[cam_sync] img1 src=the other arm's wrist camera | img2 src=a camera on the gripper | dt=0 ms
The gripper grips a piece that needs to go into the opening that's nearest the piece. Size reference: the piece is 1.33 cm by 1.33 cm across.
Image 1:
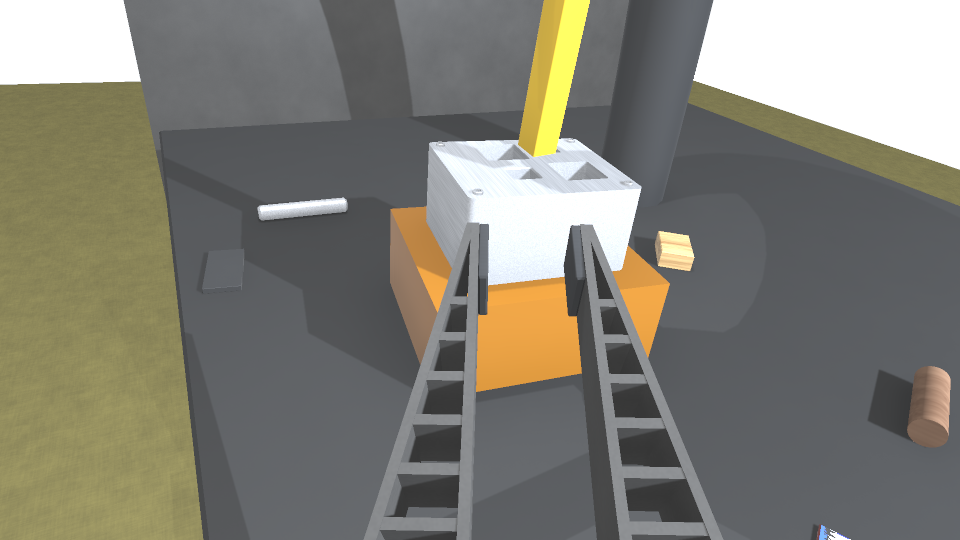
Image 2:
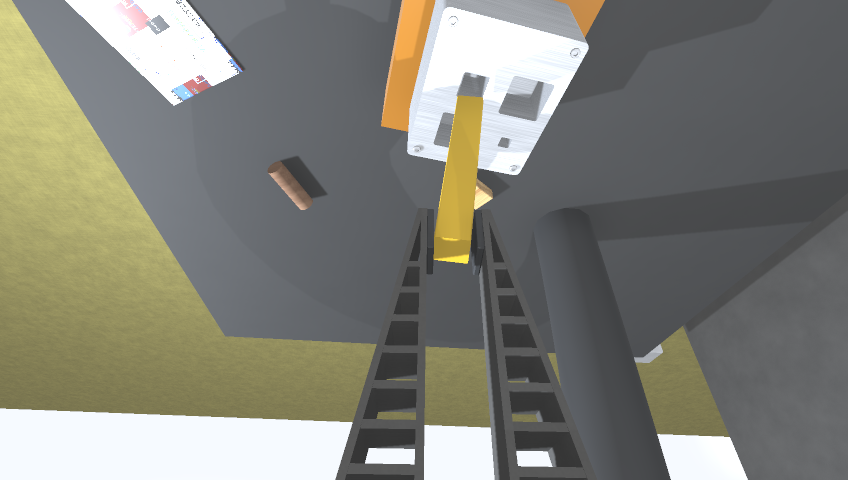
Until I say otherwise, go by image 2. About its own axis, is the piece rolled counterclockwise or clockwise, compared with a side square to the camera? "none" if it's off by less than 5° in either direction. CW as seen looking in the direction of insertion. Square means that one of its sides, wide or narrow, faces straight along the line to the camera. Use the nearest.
none
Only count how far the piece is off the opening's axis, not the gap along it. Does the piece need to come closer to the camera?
Yes.
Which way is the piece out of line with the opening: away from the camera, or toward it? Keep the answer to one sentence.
It is out of line away from the camera.
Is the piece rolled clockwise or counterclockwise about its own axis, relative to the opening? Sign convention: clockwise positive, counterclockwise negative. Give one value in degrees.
-13
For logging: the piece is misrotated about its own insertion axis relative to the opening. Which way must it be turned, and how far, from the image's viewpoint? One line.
clockwise 13 degrees
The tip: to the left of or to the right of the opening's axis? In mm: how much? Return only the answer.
Left, 3 mm
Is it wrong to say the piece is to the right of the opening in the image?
Yes
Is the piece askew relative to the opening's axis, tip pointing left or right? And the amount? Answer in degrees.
Right, 7°
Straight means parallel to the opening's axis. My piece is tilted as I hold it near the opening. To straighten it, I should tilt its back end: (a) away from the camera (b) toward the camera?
a
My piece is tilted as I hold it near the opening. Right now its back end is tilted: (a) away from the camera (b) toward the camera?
b
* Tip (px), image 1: (536, 148)
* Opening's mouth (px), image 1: (523, 173)
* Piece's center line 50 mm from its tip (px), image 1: (558, 39)
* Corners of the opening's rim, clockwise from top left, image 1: (504, 168), (530, 167), (541, 177), (515, 179)
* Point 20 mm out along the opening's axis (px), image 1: (528, 132)
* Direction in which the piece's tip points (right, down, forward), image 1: [-0.13, 0.78, 0.61]
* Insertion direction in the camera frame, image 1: [-0.09, 0.86, 0.51]
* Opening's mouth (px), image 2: (473, 87)
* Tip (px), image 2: (469, 108)
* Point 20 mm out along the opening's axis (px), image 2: (476, 109)
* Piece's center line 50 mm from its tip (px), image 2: (461, 170)
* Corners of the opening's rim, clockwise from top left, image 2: (465, 72), (490, 78), (481, 101), (457, 96)
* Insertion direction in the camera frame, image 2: [0.01, -0.78, 0.63]
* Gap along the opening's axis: 13 mm
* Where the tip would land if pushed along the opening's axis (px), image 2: (468, 94)
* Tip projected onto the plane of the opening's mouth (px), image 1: (533, 173)
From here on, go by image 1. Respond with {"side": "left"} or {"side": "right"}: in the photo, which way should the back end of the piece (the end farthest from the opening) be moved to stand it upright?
{"side": "left"}
